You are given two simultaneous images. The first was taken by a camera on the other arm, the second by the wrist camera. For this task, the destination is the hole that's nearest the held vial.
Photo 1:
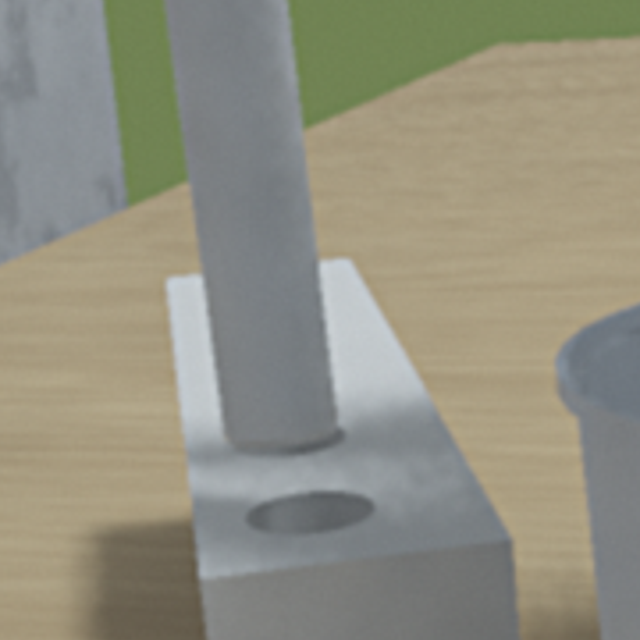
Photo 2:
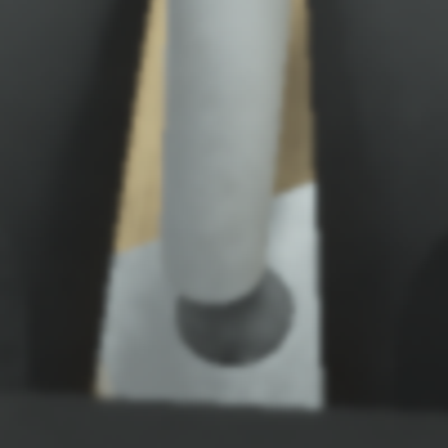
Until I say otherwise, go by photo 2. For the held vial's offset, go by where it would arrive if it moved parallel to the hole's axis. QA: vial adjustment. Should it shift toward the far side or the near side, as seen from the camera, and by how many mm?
Near side, 2 mm

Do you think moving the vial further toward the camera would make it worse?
No

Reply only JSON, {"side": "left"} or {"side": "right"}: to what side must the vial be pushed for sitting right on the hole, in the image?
{"side": "right"}

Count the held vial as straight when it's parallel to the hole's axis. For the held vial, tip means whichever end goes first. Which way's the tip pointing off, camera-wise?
Toward the camera.

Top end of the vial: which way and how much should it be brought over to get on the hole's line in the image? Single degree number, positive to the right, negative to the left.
-5.9°

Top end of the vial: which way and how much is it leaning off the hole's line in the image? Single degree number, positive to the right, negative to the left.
5.9°
